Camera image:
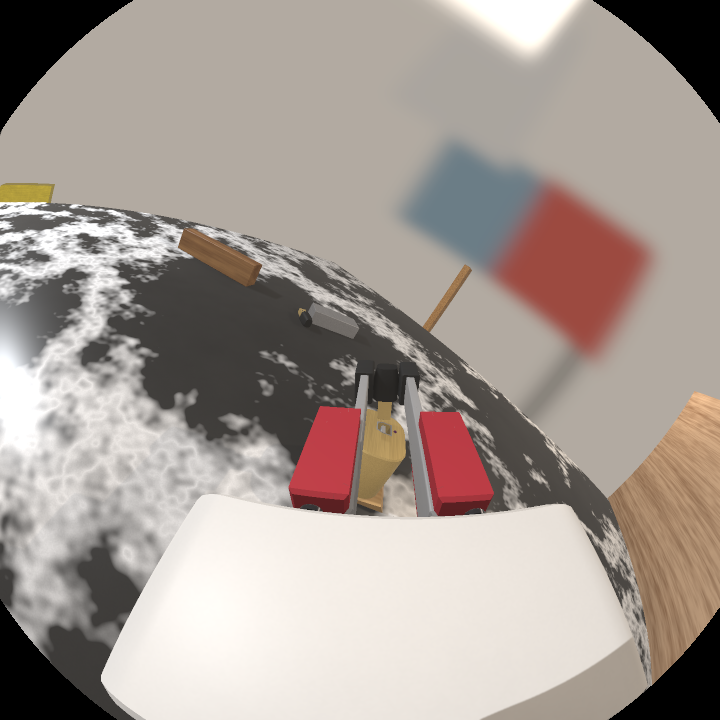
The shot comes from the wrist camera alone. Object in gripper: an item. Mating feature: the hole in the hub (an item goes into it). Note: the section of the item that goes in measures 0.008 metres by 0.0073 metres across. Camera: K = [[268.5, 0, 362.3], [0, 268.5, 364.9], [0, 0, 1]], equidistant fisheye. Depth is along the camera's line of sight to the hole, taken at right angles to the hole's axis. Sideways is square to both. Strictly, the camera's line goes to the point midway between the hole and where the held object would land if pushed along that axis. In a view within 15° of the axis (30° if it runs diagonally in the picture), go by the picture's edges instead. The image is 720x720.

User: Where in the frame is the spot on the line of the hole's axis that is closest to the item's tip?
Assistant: (389, 419)
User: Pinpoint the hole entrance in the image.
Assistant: (384, 428)
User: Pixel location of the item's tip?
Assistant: (383, 416)
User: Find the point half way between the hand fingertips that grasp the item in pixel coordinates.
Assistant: (386, 375)
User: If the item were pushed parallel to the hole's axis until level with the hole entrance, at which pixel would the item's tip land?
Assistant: (378, 425)
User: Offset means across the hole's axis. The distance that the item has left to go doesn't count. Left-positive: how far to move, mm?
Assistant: -4 mm
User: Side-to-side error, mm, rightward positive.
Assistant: -4 mm
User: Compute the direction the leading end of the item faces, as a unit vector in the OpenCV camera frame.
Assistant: [-0.02, 0.93, 0.37]
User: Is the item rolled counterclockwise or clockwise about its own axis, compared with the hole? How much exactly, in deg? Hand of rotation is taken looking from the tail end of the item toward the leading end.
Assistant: Unclear from this view: somewhere between 25° clockwise and 6° counterclockwise. I'd look again from closer, or from another side.
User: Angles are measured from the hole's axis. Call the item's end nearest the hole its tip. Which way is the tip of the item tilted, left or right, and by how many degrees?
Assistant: Right, 21 degrees
